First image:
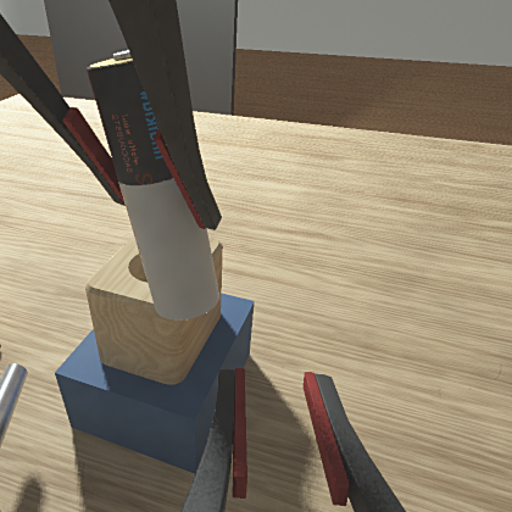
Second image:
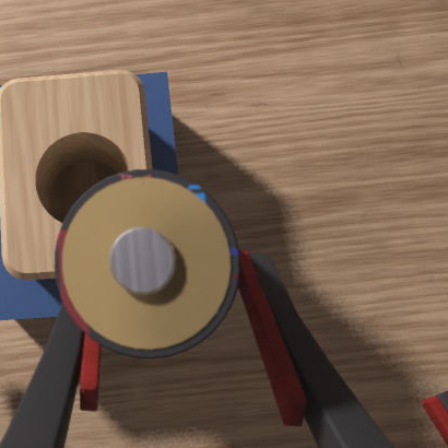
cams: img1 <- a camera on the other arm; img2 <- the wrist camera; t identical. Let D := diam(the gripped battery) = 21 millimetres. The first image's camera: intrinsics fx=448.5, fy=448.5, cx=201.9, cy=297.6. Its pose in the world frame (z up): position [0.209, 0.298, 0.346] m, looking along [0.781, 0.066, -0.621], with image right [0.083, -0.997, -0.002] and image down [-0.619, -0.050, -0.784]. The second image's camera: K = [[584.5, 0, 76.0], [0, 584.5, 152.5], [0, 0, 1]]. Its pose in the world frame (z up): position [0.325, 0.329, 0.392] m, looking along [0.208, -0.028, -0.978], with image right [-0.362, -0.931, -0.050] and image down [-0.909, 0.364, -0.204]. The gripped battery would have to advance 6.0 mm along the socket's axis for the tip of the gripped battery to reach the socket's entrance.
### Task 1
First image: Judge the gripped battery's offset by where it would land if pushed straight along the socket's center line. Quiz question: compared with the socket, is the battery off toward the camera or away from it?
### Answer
Toward it

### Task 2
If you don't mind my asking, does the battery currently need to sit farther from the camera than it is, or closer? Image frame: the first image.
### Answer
farther

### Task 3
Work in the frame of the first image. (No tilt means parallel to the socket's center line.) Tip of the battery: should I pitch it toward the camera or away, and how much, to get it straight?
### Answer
Away, 6.0°

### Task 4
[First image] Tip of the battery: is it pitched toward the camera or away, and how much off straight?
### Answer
Toward, 6.0°

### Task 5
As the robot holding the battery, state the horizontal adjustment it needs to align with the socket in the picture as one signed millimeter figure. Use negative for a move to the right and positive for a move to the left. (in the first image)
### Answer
+8.9 mm

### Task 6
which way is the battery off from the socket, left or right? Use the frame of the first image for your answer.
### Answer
right
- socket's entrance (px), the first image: [159, 264]
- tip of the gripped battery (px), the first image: [187, 301]
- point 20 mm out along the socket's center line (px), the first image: [156, 217]
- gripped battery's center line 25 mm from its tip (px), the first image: [170, 230]
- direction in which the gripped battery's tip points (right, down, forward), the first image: [0.18, 0.82, 0.54]
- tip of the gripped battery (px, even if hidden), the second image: [185, 268]
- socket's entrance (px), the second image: [83, 179]
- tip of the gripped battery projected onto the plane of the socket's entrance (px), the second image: [182, 269]
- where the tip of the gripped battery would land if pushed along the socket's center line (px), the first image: [187, 315]

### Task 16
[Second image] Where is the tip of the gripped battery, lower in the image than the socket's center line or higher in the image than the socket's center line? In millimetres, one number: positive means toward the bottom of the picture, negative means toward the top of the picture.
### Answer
21.6

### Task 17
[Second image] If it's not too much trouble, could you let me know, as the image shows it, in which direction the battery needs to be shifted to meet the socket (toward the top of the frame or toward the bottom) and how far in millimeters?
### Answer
Toward the top of the frame, 21.6 mm
